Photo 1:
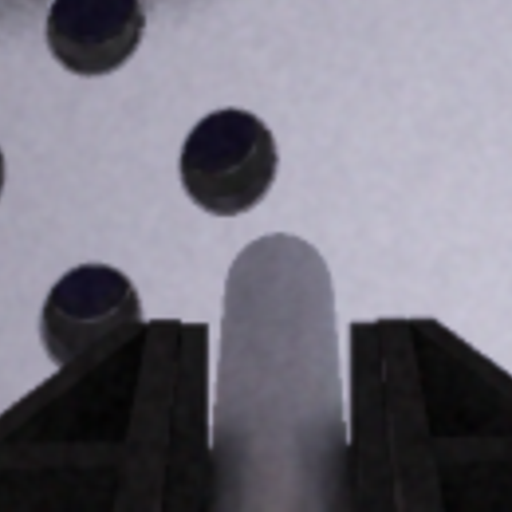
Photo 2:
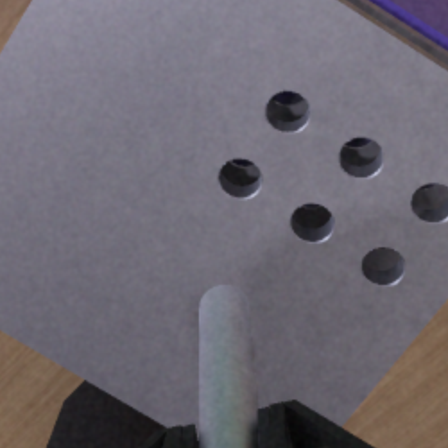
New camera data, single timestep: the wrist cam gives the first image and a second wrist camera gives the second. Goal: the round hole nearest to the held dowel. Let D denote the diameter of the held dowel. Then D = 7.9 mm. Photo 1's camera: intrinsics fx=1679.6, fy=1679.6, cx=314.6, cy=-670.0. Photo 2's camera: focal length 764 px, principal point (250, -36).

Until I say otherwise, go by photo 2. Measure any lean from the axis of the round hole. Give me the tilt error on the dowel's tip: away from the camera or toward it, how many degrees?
Away from the camera, 3°
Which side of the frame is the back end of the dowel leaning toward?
Right
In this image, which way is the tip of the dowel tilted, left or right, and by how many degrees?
Left, 7 degrees
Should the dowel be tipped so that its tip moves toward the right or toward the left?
Its tip should move toward the right.
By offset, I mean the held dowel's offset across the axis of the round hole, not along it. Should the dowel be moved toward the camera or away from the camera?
toward the camera
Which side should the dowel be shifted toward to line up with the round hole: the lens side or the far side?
the lens side
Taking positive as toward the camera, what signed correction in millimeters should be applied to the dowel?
+0.8 mm
